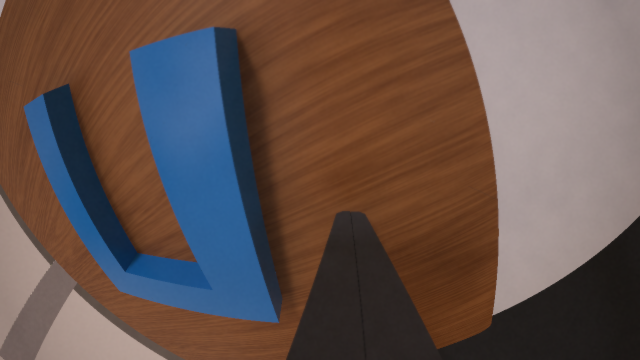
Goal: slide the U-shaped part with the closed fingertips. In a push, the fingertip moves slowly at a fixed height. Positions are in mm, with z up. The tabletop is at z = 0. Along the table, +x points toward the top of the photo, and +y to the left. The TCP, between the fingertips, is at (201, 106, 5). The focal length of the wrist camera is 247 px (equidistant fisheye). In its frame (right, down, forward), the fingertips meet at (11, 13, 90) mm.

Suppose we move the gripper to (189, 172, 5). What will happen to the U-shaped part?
It slides along with almost no turn.

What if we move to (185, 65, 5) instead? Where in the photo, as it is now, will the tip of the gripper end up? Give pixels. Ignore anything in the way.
(439, 240)

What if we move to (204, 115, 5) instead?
(327, 207)

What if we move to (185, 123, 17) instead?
(305, 266)

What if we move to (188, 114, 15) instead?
(327, 257)
